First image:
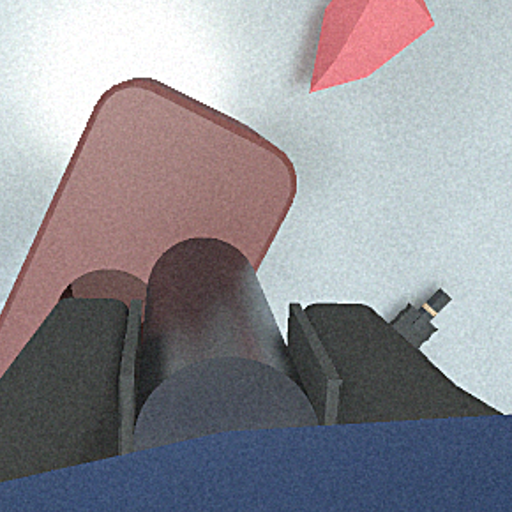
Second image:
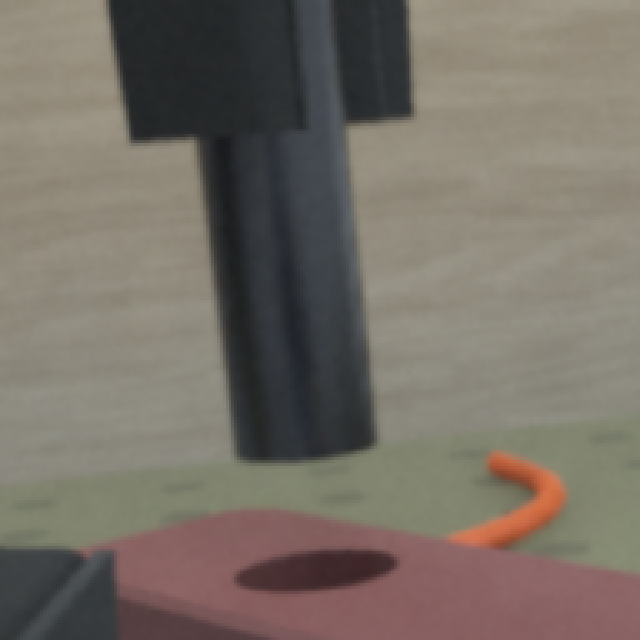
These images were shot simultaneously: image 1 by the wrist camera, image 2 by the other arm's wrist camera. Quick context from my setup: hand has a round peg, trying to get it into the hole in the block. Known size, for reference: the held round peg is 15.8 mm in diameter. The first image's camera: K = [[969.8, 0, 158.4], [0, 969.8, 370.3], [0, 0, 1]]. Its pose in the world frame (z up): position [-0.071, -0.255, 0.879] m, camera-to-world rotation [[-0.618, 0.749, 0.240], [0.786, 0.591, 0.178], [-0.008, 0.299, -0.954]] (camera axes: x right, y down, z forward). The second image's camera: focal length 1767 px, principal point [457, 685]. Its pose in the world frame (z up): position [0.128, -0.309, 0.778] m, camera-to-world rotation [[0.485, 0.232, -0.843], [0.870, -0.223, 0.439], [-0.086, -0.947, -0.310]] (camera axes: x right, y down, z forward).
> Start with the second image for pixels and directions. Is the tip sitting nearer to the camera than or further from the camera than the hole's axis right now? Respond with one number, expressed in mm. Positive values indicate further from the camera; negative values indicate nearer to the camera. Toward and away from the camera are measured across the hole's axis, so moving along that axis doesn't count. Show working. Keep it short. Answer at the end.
The second image: tip at [306, 448], hole at [316, 570]
The first image: tip at [202, 292], hole at [108, 323]
Let g be the gap along the axis, d the offset away from the second image's camera, and s the offset to the right in the second image
s ≈ 0.4 mm
In the second image it looks 13.4 mm out along the axis: 0.97 g + 0.24 d = 13.4
In the first image it looks 12.0 mm across the axis (right is positive): 0.75 d + 0.67 s = 12.0
Solving: g = 9.9 mm, d = 15.6 mm
Answer: 15.6

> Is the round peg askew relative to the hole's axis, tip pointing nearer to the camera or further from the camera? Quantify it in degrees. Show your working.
If it were straight, the round peg would be seen about 80° from end-on
It's seen about 80° from end-on
Its tail end leans 80 - 80 = 0°
Answer: 0°
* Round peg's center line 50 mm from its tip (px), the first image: [221, 411]
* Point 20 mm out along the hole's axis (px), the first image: [100, 361]
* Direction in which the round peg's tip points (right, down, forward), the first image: [0.01, -0.30, 0.95]
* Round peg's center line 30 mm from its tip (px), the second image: [274, 165]
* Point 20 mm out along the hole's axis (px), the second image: [294, 376]
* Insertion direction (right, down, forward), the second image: [0.09, 0.95, 0.31]
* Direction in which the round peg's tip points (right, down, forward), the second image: [0.09, 0.95, 0.31]
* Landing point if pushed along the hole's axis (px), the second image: [316, 536]
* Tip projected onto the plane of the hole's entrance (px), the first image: [200, 278]
